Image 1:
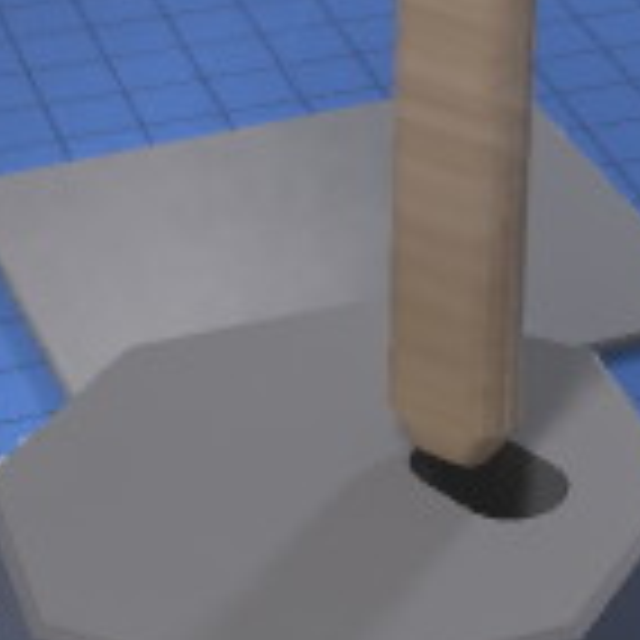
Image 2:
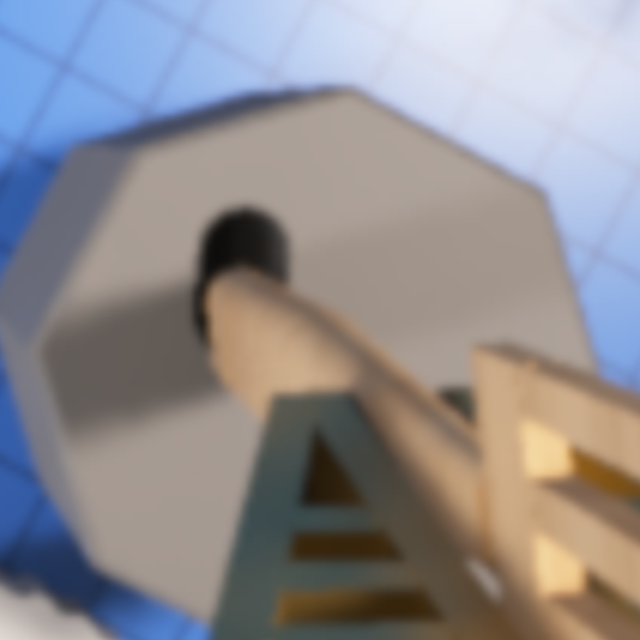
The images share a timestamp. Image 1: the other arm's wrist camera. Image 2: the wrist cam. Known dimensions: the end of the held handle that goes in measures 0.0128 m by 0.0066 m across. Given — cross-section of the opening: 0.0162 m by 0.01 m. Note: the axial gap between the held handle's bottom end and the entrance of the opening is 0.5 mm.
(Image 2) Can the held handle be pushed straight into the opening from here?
Not yet. Tilt the held handle's tail end 4 degrees right, pivoting on its leading end. Twist it 12 degrees clockwise, as seen from its tail end. Shift the held handle 5 mm up in the image. Then slide it straight in.

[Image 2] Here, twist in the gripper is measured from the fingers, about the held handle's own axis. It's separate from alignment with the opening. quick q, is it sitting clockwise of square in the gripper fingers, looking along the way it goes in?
no

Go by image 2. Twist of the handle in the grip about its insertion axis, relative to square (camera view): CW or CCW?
CCW
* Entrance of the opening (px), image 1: (488, 473)
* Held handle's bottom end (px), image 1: (452, 447)
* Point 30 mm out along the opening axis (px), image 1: (480, 173)
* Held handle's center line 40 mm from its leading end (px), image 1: (465, 33)
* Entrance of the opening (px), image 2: (241, 282)
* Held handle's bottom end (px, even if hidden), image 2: (239, 327)
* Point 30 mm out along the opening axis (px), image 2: (302, 305)
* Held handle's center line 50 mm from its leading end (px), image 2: (306, 376)
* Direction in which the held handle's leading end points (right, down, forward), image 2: [0.03, 0.02, 1.00]
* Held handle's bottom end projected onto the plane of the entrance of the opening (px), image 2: (238, 327)
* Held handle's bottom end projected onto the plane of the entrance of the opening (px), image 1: (452, 452)
